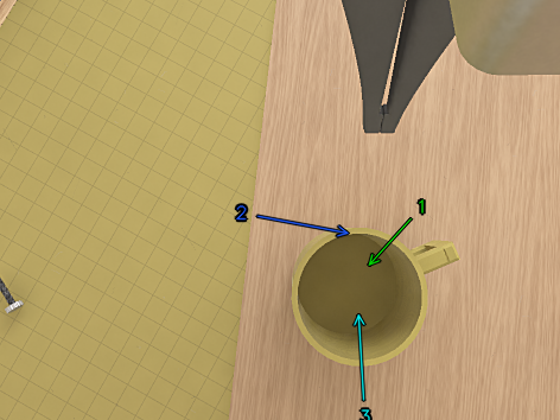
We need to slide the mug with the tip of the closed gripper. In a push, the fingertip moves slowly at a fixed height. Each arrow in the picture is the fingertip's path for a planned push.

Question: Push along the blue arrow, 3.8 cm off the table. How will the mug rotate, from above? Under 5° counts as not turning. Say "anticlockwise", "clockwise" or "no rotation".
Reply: clockwise

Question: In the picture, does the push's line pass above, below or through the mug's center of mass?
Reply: Above it

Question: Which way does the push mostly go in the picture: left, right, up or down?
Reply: right

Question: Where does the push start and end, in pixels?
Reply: From (257, 216) to (347, 233)
